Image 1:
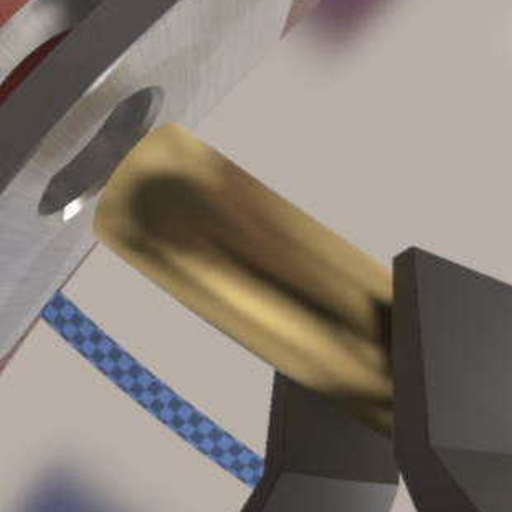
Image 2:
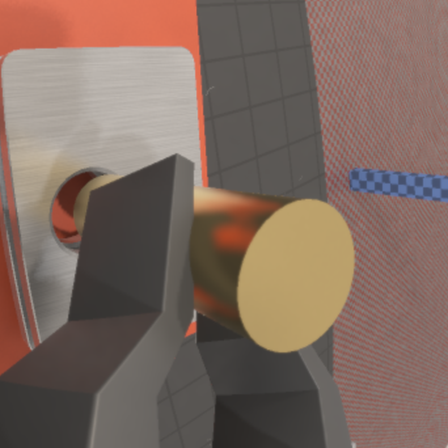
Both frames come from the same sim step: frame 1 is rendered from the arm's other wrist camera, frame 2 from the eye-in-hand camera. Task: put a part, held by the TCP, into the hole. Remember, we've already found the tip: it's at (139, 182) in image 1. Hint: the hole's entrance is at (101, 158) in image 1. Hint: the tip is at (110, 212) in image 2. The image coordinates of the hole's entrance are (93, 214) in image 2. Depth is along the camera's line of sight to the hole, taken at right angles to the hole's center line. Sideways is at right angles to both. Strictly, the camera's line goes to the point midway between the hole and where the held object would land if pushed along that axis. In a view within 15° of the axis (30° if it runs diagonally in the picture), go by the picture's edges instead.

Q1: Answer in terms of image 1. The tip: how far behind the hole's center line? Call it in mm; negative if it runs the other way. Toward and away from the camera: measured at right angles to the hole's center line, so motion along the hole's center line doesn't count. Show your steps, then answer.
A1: Image 1: tip at (139, 182), hole at (101, 158)
Image 2: tip at (110, 212), hole at (93, 214)
Let g be the gap along the axis, d the offset away from image 1's camera, and s the offset downward in image 1
s ≈ -1.2 mm
In image 1 it looks 6.7 mm out along the axis: 0.96 g + 0.27 d = 6.7
In image 2 it looks 4.2 mm out along the axis: 0.49 g + 0.73 d + 0.48 s = 4.2
Solving: g = 6.3 mm, d = 2.3 mm
=> 2.3

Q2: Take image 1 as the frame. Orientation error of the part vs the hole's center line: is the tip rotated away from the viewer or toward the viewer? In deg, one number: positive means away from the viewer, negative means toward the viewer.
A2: 9

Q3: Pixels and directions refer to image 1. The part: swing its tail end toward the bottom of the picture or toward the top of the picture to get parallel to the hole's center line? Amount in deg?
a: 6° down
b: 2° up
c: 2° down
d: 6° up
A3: a
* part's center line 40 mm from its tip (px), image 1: (360, 337)
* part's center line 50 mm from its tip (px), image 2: (205, 247)
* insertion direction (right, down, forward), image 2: [-0.63, -0.01, 0.77]
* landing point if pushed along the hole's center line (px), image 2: (100, 208)
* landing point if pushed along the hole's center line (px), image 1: (109, 154)
